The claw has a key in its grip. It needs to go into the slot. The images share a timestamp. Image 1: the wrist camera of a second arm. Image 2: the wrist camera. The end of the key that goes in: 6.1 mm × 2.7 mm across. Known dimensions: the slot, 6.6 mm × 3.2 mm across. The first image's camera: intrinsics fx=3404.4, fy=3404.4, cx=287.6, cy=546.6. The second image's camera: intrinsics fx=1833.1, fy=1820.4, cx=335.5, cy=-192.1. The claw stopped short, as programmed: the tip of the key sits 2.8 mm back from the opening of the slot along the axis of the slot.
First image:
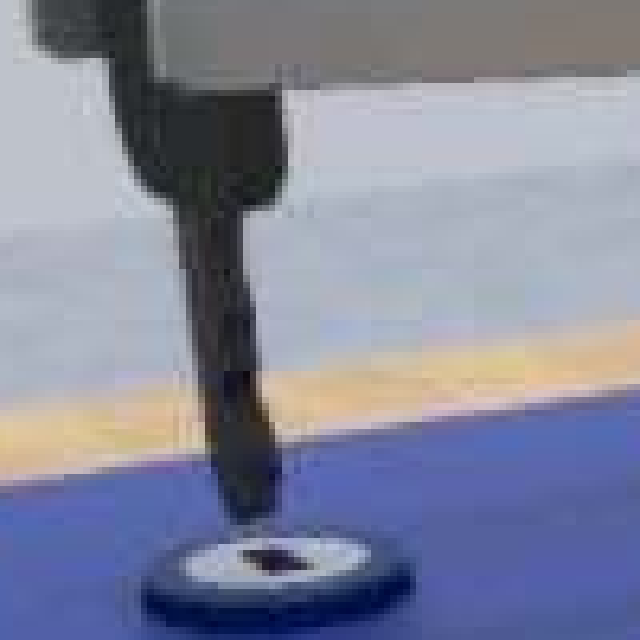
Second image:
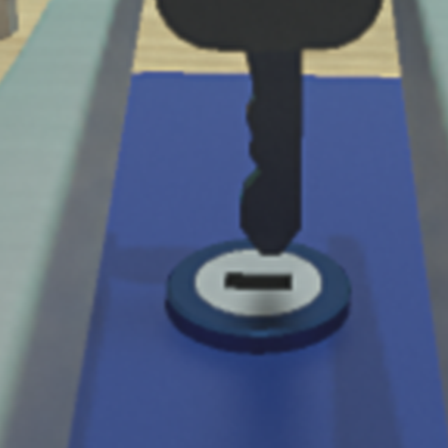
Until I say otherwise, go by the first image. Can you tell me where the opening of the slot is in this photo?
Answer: (275, 560)

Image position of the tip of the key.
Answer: (252, 517)

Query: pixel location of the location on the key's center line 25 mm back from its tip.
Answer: (198, 140)

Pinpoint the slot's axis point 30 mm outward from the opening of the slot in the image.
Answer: (241, 101)

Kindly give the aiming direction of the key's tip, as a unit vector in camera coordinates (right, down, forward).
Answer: [0.13, 0.95, 0.30]

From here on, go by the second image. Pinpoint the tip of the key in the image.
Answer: (270, 250)

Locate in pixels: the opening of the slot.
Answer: (258, 281)

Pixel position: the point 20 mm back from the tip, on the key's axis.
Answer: (270, 54)

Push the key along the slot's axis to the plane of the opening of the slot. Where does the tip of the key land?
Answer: (270, 276)

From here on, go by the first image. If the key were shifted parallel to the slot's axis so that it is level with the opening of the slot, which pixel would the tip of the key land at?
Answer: (255, 559)

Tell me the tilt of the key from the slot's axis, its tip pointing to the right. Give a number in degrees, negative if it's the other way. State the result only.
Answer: 4

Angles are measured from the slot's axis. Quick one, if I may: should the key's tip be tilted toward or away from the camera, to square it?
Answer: Toward

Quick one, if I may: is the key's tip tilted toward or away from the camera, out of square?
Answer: Away

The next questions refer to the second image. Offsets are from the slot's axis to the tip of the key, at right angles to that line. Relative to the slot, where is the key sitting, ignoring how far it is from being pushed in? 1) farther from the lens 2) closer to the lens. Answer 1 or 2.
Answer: 1

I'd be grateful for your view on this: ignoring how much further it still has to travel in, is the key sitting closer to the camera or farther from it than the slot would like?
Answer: farther

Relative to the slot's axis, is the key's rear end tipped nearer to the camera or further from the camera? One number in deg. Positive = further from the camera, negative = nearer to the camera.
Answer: 4
